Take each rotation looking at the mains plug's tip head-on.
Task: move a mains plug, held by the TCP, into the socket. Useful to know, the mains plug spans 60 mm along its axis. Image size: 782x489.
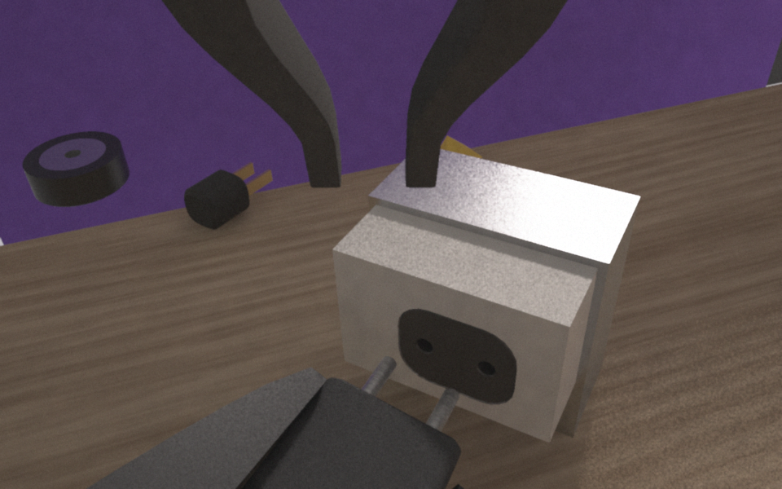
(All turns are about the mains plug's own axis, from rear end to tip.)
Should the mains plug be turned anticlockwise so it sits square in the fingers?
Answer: Yes
